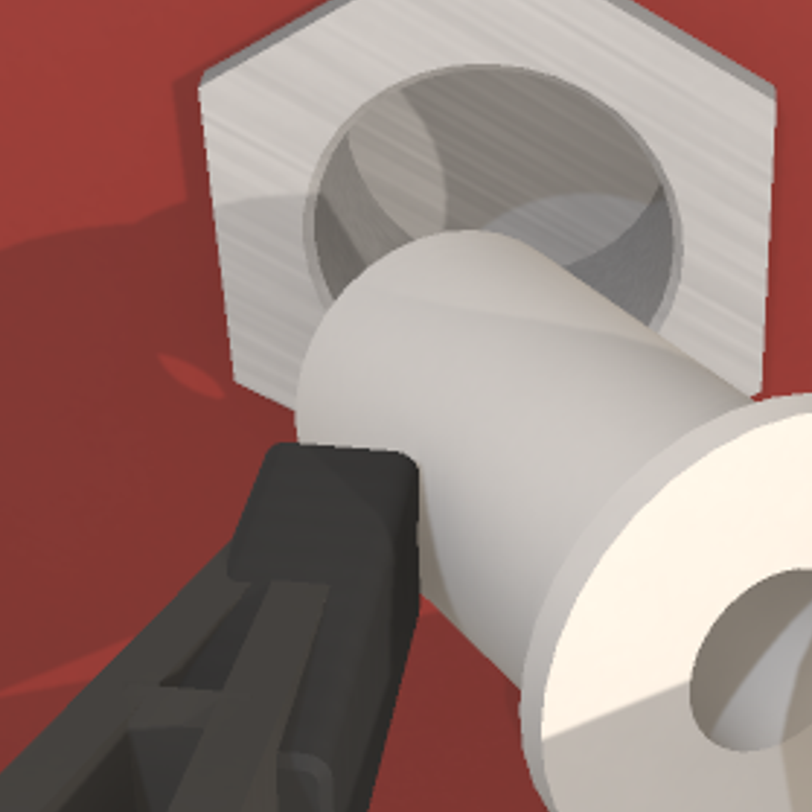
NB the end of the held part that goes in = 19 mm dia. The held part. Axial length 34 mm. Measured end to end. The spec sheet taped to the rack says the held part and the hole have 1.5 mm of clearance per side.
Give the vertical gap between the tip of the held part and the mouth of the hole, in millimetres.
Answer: 12.2 mm

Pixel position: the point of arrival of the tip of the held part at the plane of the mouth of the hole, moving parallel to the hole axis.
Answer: (462, 288)

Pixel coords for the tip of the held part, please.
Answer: (447, 389)

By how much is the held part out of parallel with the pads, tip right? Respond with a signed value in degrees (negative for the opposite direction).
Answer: -34.6

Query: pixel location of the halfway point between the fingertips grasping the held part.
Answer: (691, 560)

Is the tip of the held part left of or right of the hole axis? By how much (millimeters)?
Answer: Left, 1.6 mm

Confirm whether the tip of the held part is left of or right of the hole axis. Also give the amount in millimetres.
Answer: Left, 1.6 mm

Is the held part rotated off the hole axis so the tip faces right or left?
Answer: Left

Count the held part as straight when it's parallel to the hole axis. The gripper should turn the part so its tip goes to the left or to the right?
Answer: So the tip goes to the right.

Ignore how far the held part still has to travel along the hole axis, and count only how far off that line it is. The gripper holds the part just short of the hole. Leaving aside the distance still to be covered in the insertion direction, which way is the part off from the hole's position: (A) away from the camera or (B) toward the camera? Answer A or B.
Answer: A

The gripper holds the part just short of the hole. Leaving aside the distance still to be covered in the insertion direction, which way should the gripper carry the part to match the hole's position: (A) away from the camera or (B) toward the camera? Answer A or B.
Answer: B

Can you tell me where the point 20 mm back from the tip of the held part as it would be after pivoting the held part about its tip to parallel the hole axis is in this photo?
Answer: (419, 591)

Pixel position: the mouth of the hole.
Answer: (494, 247)

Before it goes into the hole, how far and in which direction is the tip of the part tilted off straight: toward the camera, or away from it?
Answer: 10.4° away from the camera

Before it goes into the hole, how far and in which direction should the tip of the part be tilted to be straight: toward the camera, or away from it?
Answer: 10.4° toward the camera

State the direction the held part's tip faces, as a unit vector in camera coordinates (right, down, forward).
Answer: [-0.55, -0.50, 0.67]
